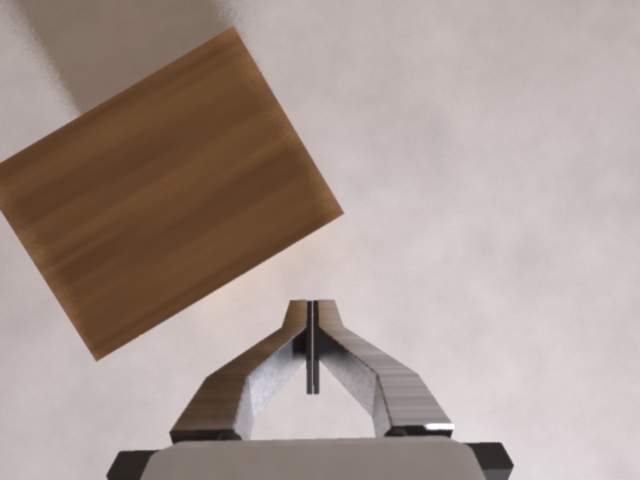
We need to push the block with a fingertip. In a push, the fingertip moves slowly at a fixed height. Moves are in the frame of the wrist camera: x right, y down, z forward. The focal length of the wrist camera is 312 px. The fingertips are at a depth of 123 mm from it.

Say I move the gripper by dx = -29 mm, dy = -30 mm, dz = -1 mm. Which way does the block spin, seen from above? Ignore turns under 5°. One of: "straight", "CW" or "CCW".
straight
